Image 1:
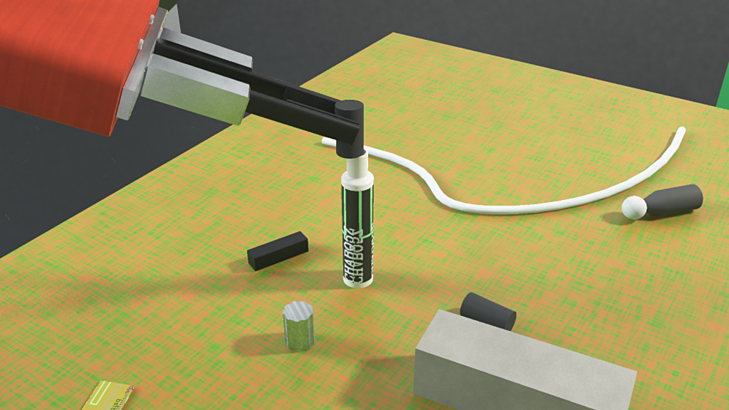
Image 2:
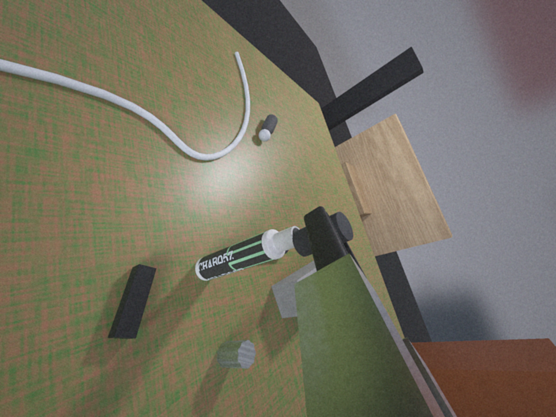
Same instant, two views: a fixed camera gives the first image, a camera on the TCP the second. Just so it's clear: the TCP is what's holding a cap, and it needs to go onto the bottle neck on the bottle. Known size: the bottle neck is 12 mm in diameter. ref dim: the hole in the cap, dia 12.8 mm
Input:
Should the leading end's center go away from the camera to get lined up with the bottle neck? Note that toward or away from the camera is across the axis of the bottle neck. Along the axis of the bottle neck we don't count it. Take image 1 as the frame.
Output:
yes
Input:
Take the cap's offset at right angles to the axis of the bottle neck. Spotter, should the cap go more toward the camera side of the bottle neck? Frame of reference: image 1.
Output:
No
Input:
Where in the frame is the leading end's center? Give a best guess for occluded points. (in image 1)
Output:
[350, 152]
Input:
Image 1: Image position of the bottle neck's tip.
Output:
[357, 151]
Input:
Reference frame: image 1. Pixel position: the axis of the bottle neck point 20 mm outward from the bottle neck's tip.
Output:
[357, 119]
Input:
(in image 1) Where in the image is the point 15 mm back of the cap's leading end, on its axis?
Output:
[349, 127]
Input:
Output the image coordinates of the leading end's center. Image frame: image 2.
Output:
[300, 243]
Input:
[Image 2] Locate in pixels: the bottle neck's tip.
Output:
[297, 235]
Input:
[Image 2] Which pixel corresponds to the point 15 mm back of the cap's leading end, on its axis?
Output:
[322, 234]
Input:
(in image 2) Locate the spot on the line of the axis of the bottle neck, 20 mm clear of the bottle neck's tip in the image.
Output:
[327, 224]
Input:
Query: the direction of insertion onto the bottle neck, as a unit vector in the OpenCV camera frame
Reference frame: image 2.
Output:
[-0.76, 0.35, 0.55]
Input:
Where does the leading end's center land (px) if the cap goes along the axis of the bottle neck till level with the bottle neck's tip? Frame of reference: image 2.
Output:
[298, 244]
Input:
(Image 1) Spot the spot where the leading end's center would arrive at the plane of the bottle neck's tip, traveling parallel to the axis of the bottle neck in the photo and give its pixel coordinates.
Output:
[350, 155]
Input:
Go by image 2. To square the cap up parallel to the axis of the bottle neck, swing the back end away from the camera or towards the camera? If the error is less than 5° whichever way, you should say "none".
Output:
none
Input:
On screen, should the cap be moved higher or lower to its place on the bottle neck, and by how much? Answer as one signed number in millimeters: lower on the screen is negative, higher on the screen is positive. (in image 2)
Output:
+5 mm
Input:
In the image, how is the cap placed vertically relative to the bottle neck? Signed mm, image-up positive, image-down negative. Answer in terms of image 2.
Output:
-5 mm
